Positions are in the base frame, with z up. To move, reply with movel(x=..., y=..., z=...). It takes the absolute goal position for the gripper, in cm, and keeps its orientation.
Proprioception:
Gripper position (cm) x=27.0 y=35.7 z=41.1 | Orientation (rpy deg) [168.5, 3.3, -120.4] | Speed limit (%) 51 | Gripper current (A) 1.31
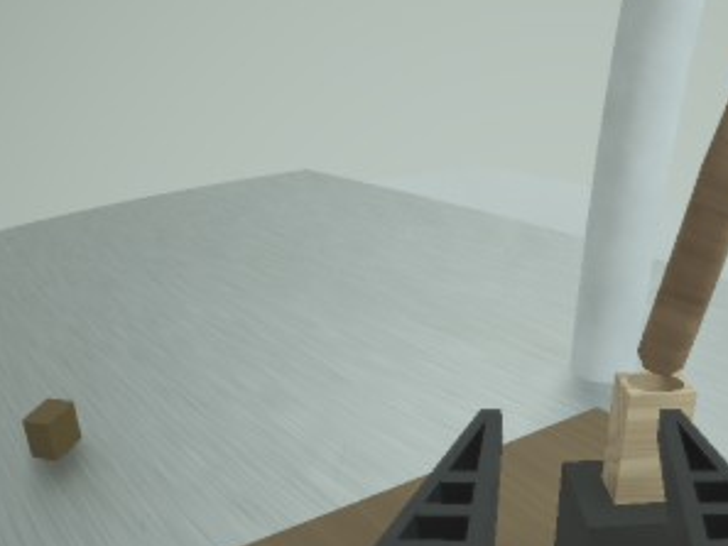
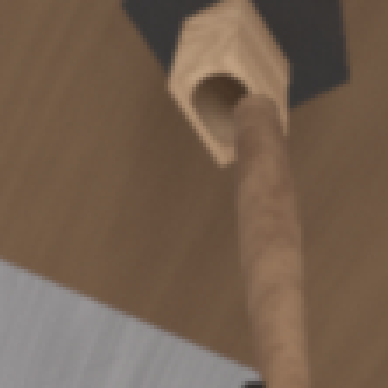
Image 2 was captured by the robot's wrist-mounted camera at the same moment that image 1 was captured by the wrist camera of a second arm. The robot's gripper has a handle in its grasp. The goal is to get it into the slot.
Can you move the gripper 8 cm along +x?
movel(x=35.0, y=35.7, z=41.1)
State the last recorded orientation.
[168.5, 3.3, -120.4]
